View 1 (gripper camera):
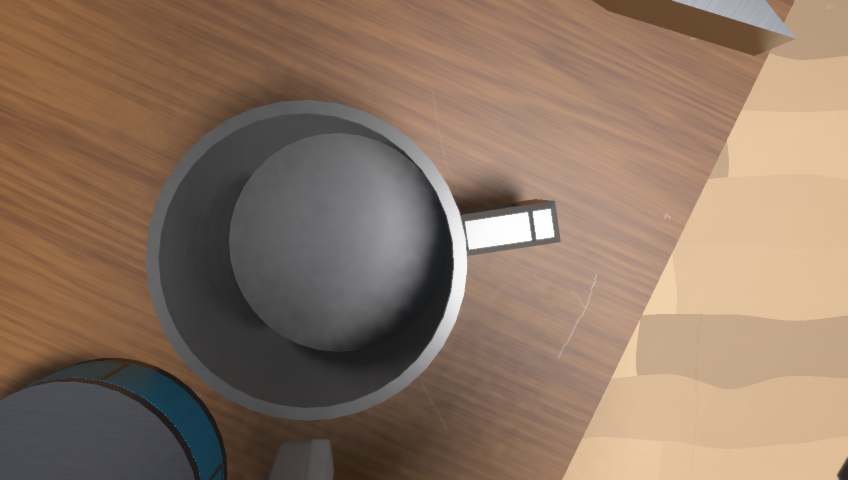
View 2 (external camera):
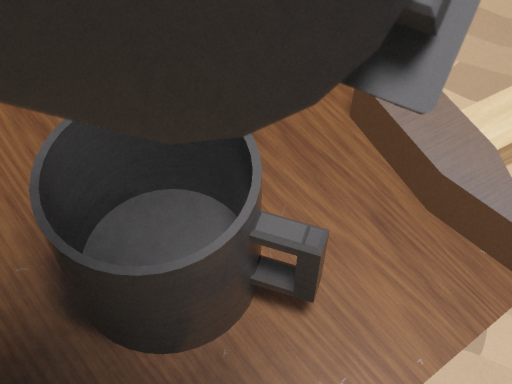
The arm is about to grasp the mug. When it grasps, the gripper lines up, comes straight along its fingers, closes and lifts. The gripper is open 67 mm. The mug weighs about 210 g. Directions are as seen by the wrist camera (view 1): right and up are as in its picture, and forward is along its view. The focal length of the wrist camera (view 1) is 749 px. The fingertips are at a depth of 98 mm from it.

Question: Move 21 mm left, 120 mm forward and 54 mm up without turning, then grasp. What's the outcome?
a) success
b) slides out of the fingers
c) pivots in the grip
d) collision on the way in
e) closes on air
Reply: a

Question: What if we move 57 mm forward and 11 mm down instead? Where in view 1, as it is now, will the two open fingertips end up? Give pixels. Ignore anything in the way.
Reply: [366, 427] and [688, 429]
